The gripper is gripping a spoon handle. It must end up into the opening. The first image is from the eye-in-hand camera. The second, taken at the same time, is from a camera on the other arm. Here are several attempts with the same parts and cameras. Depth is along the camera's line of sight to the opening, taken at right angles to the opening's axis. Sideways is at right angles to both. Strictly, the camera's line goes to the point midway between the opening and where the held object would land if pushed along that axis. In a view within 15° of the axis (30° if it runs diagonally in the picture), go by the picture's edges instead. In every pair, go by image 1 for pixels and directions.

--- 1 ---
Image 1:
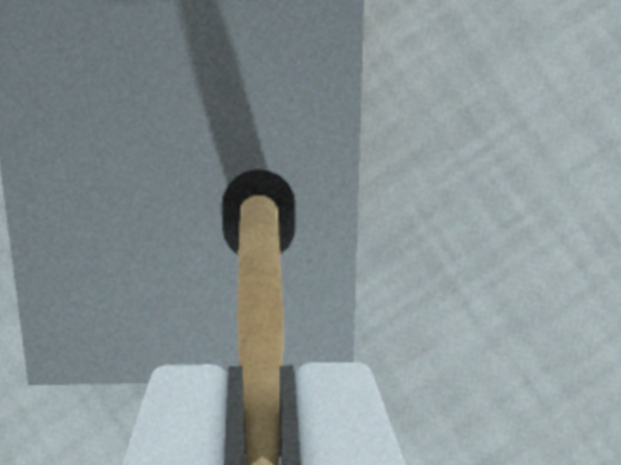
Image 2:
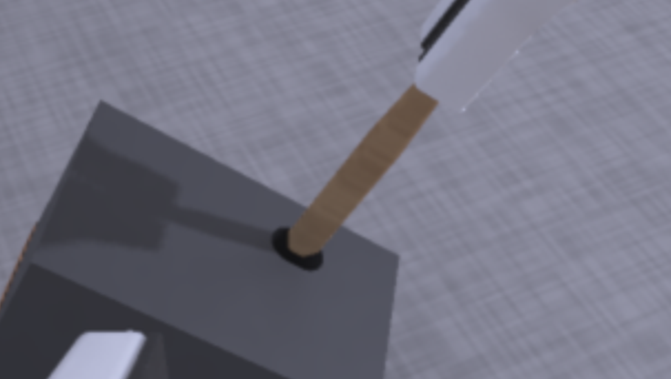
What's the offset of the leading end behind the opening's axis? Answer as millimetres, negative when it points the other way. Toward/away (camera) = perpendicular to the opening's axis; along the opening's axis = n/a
0.0
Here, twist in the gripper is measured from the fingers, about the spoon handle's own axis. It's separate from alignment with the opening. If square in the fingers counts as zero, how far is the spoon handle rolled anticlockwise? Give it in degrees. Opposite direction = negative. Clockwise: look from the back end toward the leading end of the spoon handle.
0
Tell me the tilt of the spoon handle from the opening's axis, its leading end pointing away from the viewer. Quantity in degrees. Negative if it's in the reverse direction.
0
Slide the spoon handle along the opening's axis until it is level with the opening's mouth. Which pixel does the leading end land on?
(258,216)
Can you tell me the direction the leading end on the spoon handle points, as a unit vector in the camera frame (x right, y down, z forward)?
[0.02, -0.48, 0.88]
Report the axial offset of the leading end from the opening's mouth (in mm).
0.2 mm

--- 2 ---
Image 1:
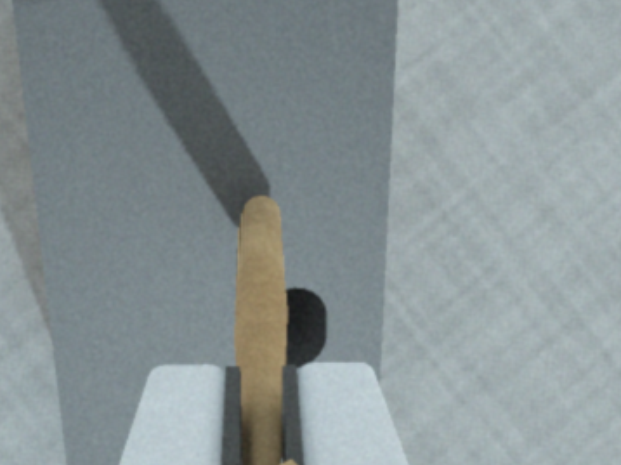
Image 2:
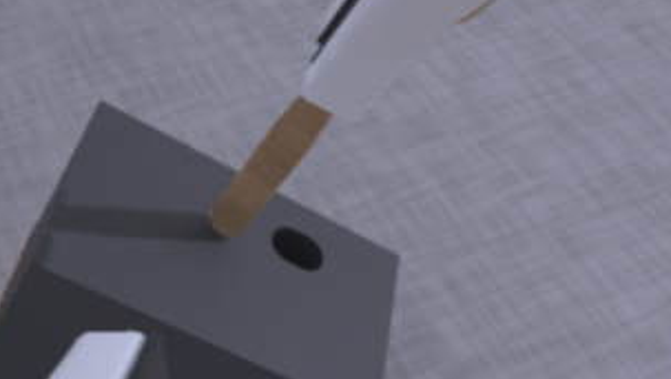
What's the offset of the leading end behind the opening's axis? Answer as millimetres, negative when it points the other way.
-22.6
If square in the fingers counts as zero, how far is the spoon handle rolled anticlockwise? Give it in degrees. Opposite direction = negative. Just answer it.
-15
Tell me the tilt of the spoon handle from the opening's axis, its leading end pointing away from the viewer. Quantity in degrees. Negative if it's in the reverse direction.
5
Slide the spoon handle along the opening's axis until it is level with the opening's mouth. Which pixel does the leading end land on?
(258,215)
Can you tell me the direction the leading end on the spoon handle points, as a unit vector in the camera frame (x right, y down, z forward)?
[0.02, -0.48, 0.88]
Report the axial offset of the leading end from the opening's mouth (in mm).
0.5 mm

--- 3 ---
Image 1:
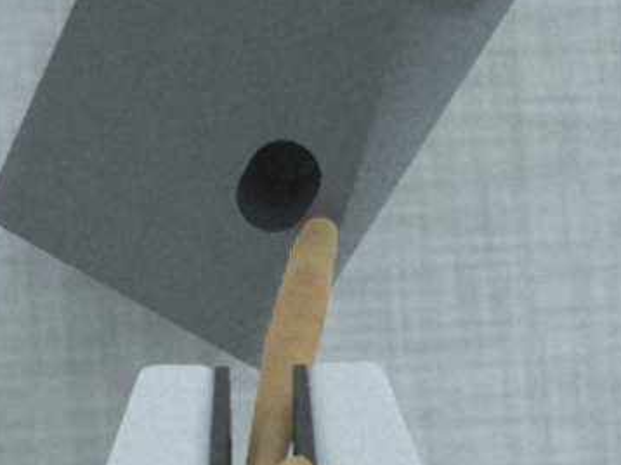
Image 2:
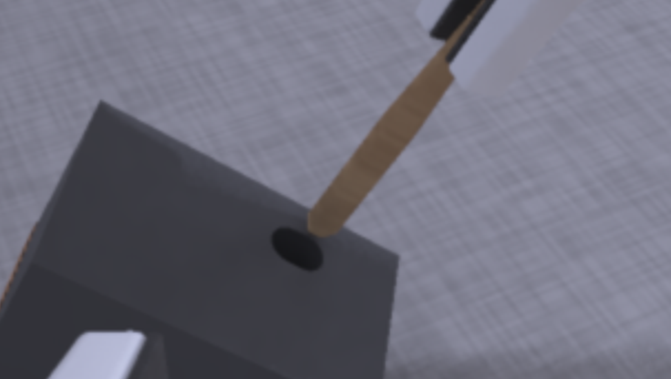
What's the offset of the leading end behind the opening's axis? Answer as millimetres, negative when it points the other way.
6.5
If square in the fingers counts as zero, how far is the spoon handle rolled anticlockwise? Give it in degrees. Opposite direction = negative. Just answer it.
-29
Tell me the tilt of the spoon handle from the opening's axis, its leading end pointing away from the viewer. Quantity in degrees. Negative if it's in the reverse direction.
1
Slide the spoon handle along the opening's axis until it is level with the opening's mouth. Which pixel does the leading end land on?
(315,237)
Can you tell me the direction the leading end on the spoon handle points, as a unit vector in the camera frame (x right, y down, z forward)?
[0.13, -0.44, 0.89]
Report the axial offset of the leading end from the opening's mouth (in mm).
0.2 mm

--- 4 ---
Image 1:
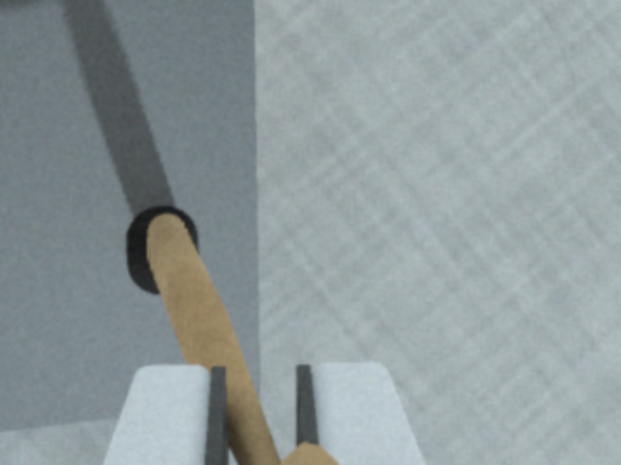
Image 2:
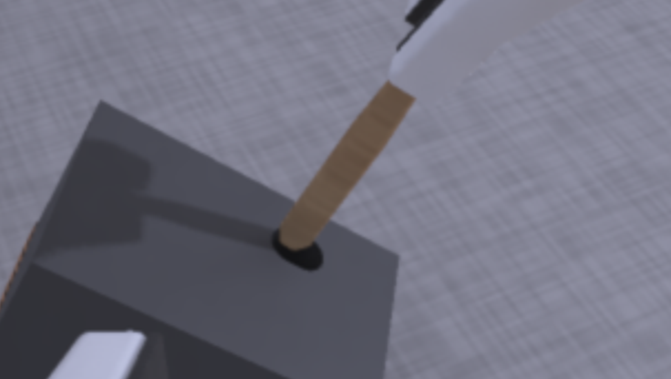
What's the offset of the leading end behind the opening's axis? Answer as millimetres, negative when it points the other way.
-2.8
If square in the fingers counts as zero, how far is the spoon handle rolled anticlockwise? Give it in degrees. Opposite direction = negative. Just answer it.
-6
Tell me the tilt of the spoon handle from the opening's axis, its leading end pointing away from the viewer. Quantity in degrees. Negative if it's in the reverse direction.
2
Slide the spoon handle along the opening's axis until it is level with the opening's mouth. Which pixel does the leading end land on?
(162,234)
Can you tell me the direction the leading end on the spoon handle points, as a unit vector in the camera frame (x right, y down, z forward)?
[-0.18, -0.44, 0.88]
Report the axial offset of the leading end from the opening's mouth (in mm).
0.8 mm

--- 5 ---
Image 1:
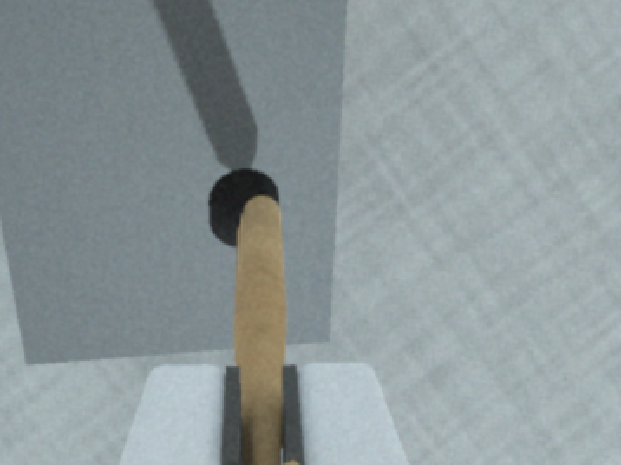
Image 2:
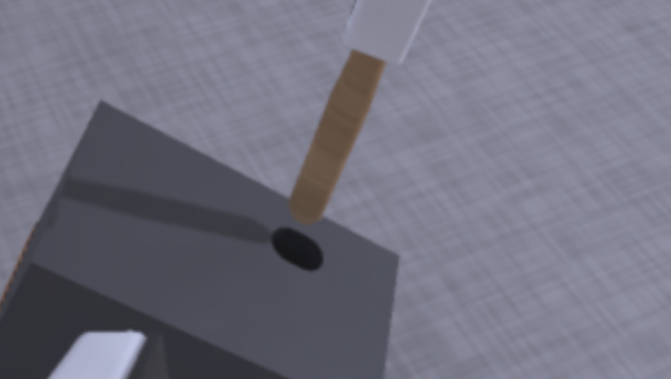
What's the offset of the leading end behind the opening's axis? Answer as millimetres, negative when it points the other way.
-4.0
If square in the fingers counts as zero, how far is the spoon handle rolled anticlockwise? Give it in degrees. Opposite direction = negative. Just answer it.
-16
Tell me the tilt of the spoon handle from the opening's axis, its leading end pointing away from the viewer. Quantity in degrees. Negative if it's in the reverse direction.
14
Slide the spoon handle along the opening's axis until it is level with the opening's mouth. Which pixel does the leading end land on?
(251,187)
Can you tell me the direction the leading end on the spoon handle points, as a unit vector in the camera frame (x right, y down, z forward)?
[0.02, -0.48, 0.88]
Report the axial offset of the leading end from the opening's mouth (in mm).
9.8 mm

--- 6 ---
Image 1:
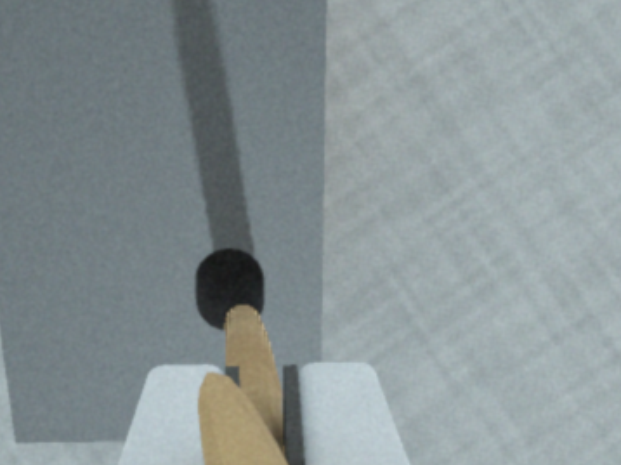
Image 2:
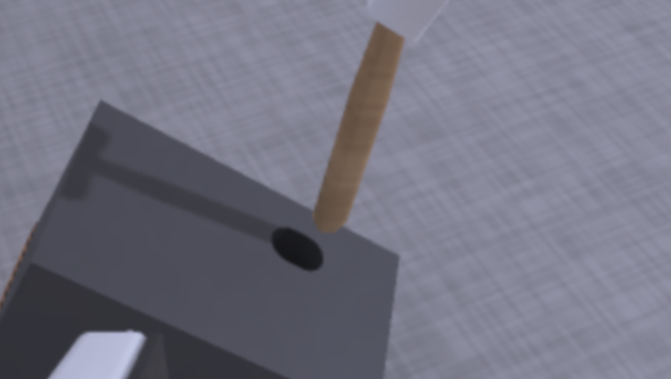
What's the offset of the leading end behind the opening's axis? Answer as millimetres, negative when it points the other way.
3.4
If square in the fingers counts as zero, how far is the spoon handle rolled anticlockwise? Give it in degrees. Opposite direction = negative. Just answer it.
22
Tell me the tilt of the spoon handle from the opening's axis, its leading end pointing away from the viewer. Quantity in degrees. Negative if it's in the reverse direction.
16
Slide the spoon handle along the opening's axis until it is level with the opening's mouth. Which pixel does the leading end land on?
(246,308)
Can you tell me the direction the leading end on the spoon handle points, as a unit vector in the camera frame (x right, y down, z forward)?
[-0.01, -0.23, 0.97]
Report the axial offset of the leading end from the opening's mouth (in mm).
9.3 mm
